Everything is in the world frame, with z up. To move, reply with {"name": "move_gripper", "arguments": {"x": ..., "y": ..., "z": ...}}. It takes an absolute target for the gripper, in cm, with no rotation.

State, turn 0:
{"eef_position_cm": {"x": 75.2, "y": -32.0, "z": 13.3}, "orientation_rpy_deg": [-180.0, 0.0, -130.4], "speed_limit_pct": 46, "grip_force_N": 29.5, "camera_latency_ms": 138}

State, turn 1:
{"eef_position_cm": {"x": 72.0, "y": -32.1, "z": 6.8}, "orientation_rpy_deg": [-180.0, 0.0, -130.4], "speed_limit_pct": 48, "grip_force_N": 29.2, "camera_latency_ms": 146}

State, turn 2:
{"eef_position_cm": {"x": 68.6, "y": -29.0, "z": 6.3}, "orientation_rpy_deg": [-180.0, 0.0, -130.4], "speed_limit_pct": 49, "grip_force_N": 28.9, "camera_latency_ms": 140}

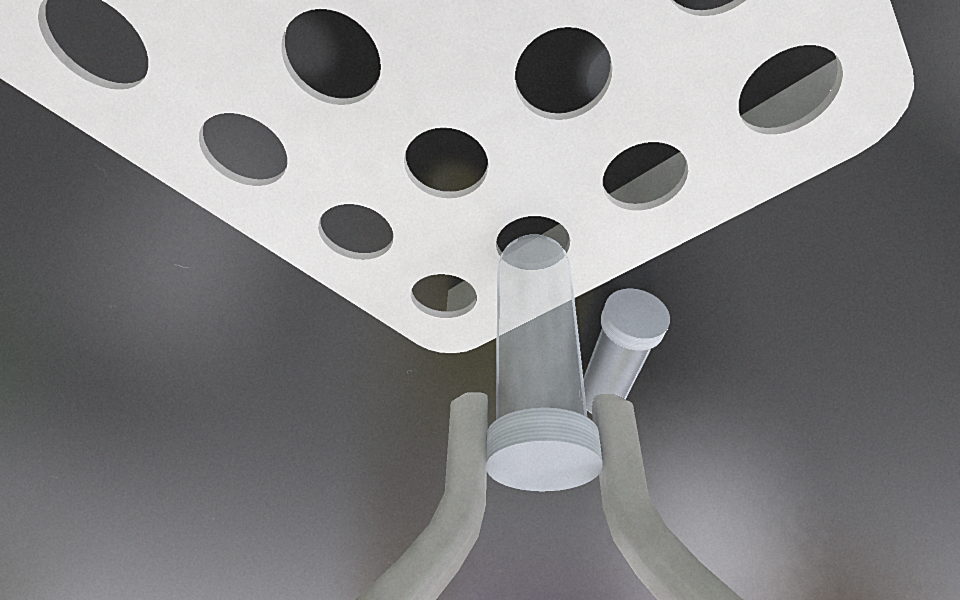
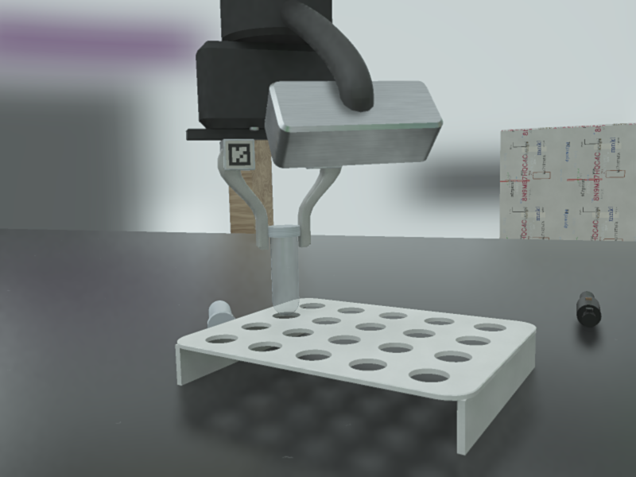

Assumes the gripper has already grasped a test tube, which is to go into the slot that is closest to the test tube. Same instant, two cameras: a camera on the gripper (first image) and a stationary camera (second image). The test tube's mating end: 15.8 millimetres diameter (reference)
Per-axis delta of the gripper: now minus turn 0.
{"x": -6.6, "y": 3.0, "z": -7.0}

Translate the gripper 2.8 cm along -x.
{"name": "move_gripper", "arguments": {"x": 65.8, "y": -29.0, "z": 6.3}}
